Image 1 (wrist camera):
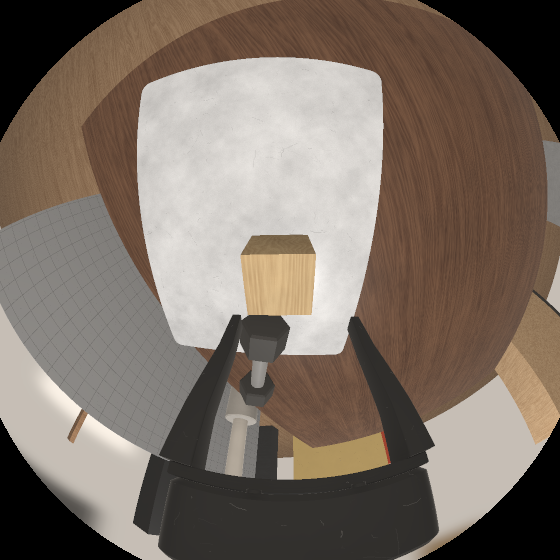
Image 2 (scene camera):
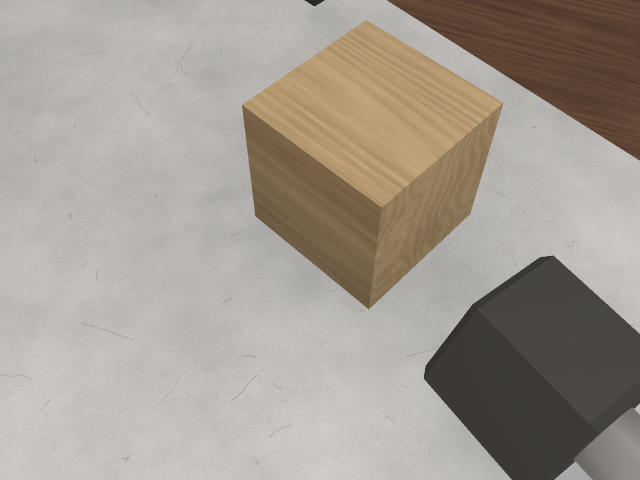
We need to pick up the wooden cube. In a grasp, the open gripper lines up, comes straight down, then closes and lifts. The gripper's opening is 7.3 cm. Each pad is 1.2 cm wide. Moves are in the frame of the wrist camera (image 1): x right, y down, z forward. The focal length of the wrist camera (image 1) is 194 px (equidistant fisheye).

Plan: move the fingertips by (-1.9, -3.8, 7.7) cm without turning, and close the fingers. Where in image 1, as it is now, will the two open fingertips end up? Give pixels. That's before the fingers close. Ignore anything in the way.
(238, 270) and (307, 272)

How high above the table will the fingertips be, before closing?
3.5 cm

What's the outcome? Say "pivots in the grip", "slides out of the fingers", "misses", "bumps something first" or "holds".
bumps something first
